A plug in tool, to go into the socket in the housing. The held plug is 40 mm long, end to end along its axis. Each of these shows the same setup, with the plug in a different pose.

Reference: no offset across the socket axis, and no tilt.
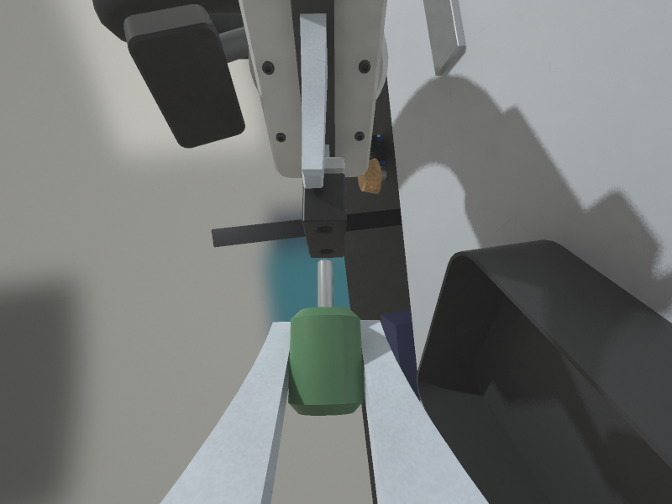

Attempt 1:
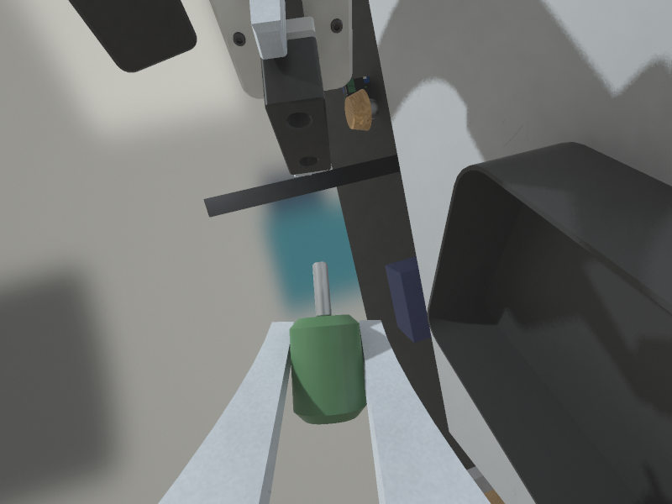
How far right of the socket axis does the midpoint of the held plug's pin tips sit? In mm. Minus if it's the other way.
+1
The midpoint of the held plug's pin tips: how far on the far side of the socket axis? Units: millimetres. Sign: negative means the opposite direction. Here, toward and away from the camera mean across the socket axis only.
+25
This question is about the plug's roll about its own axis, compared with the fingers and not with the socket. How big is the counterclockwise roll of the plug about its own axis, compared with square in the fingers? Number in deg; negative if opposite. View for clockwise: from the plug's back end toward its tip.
-0.4
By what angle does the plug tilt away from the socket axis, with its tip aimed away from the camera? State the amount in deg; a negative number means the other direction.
-0.1
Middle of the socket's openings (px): [304, 144]
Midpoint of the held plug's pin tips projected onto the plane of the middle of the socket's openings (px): [310, 185]

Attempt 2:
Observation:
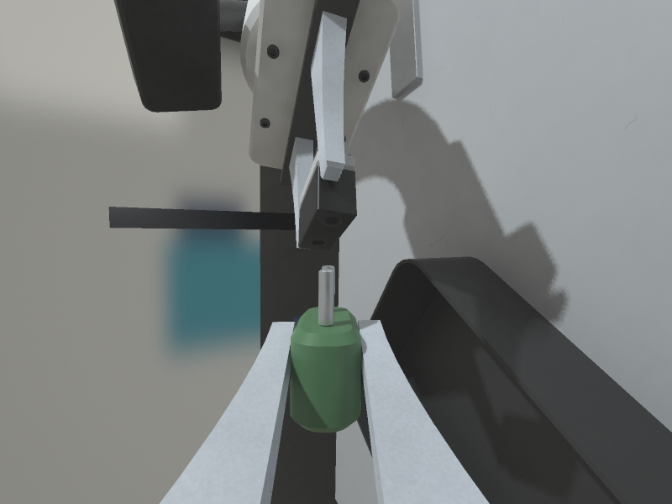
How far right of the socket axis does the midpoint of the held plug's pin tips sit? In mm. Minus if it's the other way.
+1
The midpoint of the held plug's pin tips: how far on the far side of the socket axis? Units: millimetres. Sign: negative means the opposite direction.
-9
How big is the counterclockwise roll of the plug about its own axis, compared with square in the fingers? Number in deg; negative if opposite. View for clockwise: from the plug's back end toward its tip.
+0.4
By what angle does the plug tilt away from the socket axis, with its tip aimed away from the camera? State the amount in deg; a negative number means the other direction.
-21.6
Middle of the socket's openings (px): [324, 233]
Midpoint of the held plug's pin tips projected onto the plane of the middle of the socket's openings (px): [327, 221]

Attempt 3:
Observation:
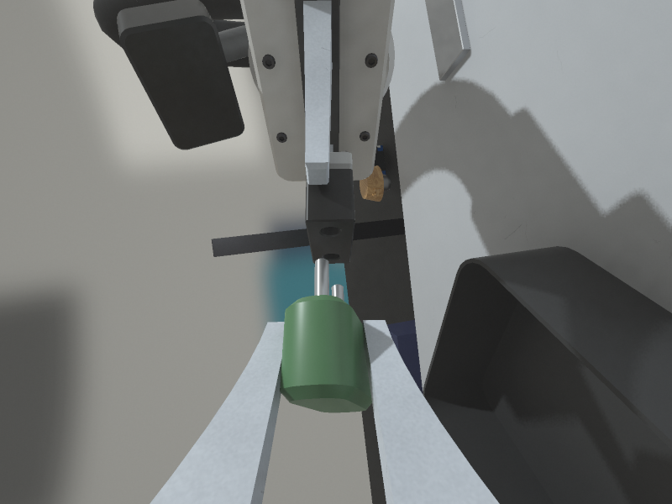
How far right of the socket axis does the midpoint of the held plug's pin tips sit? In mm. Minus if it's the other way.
0
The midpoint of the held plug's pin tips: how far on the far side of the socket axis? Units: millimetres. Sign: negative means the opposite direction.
+13
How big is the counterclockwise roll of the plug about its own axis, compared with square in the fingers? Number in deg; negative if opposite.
+15.1
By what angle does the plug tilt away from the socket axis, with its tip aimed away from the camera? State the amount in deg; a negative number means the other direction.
+9.6
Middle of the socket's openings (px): [331, 245]
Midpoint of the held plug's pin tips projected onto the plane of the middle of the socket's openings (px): [330, 260]

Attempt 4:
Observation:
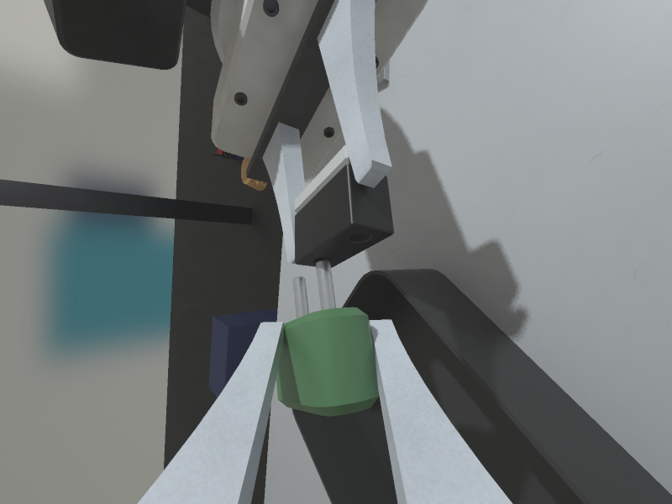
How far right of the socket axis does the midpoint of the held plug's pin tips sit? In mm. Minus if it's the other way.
-9
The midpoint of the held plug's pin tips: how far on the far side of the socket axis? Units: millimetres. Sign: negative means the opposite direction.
+16
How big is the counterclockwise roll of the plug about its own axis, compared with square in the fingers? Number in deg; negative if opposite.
-28.3
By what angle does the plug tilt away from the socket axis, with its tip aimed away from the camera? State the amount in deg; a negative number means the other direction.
-2.2
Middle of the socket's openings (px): [339, 250]
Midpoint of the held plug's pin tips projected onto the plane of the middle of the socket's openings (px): [309, 269]

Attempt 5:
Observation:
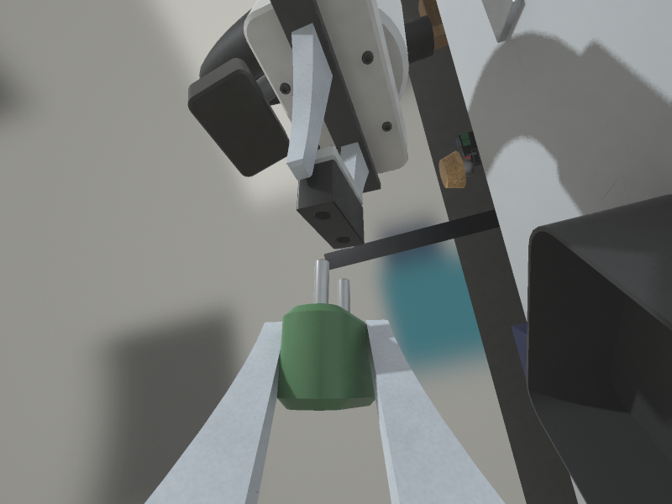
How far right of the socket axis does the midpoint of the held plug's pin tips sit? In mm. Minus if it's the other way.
0
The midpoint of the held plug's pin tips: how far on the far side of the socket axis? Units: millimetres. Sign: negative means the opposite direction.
0
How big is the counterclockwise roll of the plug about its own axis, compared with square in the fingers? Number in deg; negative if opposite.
+21.8
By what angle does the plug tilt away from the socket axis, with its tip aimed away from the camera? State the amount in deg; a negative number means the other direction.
+0.1
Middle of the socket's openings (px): [333, 229]
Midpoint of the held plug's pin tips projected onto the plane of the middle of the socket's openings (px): [334, 229]

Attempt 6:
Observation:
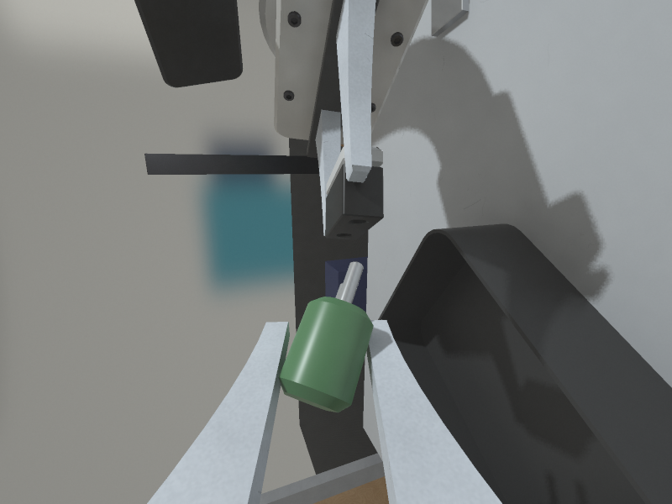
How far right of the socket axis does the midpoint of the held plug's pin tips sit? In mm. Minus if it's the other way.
0
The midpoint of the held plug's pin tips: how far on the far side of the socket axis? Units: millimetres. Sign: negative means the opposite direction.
-2
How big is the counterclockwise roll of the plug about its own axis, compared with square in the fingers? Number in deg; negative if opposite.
-8.9
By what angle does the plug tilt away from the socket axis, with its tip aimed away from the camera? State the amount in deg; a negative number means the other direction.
+19.3
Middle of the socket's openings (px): [350, 229]
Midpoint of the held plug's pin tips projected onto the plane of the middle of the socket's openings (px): [351, 228]

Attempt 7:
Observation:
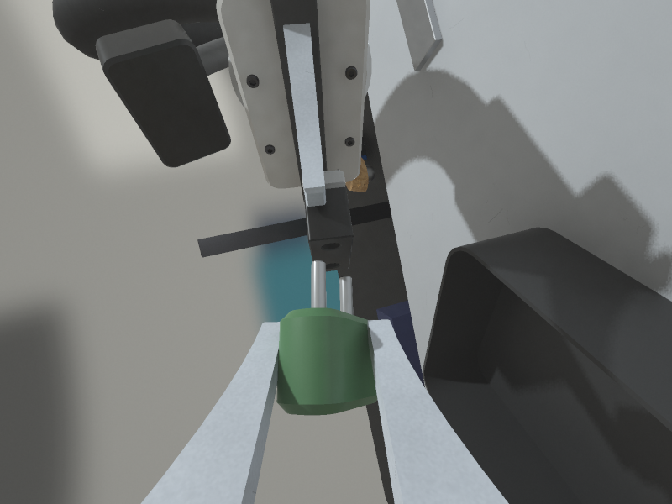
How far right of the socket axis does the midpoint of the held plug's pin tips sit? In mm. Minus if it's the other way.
0
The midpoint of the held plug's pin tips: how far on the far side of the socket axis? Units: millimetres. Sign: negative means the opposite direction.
0
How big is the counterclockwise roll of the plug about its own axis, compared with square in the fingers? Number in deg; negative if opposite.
+27.3
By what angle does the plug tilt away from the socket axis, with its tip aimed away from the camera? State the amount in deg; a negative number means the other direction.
+0.6
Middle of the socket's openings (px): [331, 257]
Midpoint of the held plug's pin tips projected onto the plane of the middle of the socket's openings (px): [331, 257]
